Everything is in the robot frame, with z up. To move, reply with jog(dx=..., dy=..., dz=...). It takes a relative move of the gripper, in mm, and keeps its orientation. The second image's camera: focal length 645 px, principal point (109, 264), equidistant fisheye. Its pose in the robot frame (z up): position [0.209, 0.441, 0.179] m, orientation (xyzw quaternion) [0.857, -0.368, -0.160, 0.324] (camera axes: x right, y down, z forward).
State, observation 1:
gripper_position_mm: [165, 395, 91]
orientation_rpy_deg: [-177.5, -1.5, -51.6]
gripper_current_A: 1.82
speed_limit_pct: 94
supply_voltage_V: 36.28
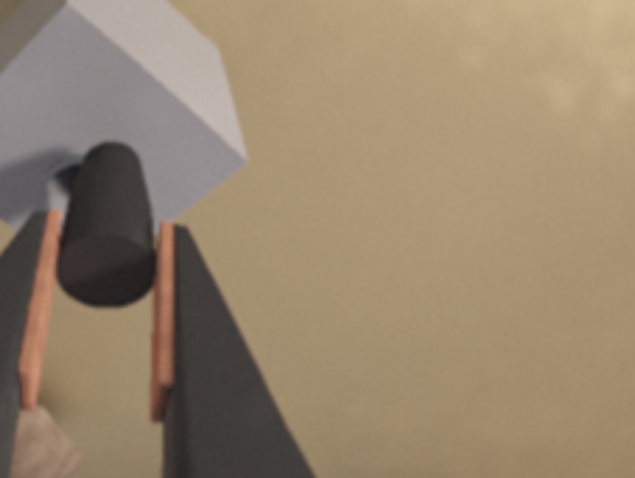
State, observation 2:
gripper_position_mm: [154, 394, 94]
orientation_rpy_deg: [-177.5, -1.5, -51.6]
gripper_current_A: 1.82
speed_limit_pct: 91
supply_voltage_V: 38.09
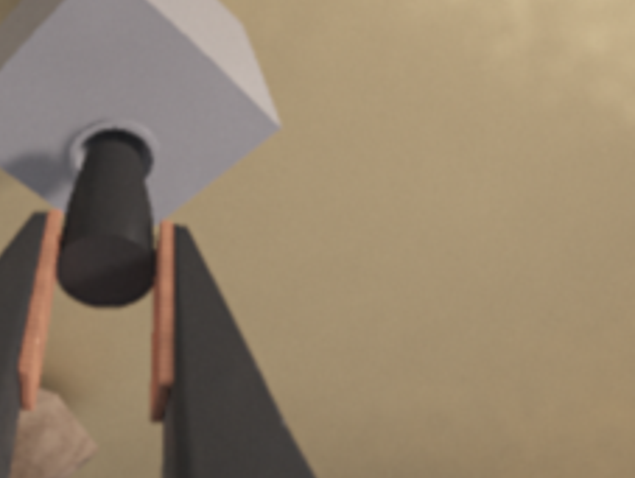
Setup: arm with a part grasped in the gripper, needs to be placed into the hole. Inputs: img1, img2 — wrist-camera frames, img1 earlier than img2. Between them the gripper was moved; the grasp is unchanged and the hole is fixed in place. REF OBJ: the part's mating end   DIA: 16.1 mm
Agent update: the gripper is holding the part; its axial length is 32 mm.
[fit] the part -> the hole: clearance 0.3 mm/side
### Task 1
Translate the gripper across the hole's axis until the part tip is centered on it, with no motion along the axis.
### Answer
jog(dx=-2, dy=-3, dz=0)
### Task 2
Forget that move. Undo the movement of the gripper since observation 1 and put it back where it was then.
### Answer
jog(dx=11, dy=1, dz=-3)
